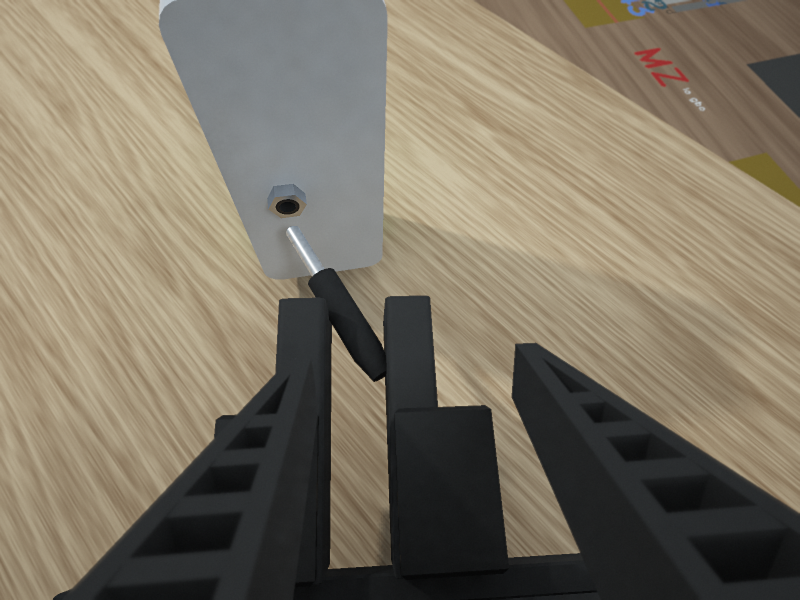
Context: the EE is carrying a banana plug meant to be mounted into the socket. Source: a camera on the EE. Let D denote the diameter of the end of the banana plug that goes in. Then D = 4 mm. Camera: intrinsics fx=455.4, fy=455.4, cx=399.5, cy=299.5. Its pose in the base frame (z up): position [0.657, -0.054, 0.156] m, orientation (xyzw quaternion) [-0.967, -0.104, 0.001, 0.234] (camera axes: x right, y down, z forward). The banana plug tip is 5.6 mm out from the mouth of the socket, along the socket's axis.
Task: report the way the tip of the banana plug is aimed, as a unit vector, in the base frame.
[-0.69, 0.72, 0.03]
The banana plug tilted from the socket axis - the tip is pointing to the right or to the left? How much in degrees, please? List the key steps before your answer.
Tip at [291, 229]
30 mm back along its center line: [343, 313]
If it were straight, that would be at [302, 325]
The difference has a component of 42.0 px to the right
At about 3.97 px/mm, that's 42.0 / 3.97 = 10.6 mm
Its rear end leans asin(10.6 / 30) = 21° that way, so its tip points to the left
Final answer: Left, 21°
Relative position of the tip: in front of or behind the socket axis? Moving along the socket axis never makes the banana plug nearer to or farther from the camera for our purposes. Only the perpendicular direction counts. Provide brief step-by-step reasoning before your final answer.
Tip at [291, 229], socket at [287, 206]
Gap along the axis ≈ 5.6 mm
Pushed straight in, it lands at [289, 213]
Its miss has a component of 6.6 px away from the viewer
Scale that way ≈ 2.27 px/mm
Offset = 6.6 / 2.27 = 2.9 mm
Final answer: Behind
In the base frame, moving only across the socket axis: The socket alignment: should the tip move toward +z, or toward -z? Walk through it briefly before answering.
Move to the right ≈ -0.3 mm, along [0.92, 0.39, -0.09]
Move away from the viewer ≈ -2.9 mm, along [-0.09, -0.04, -1.00]
z: -0.3 × -0.09 + -2.9 × -1.0 = 2.9 mm
Final answer: +z
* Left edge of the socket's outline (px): [279, 207]
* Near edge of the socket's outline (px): [287, 201]
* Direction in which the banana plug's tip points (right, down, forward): [-0.53, -0.78, 0.34]
